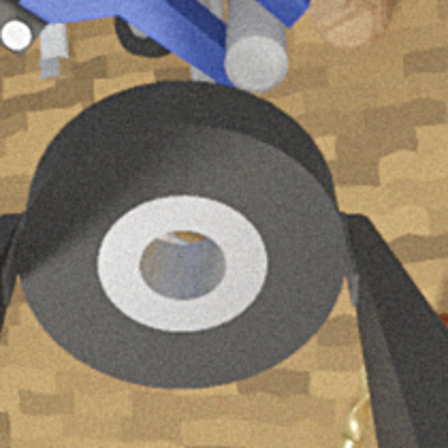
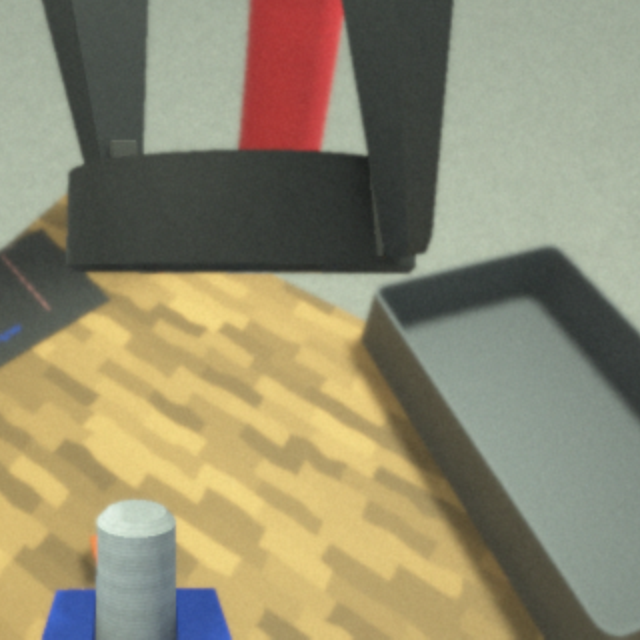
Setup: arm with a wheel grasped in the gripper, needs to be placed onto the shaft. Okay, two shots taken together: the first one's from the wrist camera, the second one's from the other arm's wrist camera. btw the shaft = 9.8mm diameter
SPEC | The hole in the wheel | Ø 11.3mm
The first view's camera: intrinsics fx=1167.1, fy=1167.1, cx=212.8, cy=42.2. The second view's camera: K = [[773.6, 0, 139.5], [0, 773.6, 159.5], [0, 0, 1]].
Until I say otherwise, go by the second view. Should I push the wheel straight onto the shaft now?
Not yet. Tilt the wheel's rear end 5° toward the camera, pivoting on its leading end. Shift the wheel 13 mm left and 2 mm away from the camera. Then guide it straight on.
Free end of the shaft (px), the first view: (256, 68)
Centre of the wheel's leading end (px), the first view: (182, 210)
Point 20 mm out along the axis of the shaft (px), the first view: (256, 128)
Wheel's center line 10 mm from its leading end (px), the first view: (182, 256)
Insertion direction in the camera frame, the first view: [0.03, -0.41, 0.91]
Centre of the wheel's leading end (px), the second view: (236, 273)
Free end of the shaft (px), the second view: (136, 510)
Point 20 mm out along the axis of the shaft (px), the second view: (136, 347)
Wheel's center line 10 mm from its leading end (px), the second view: (235, 192)
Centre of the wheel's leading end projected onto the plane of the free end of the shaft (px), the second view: (239, 519)
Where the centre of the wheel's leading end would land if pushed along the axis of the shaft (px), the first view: (193, 111)
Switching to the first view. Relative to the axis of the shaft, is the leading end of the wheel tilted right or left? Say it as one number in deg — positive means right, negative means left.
-3
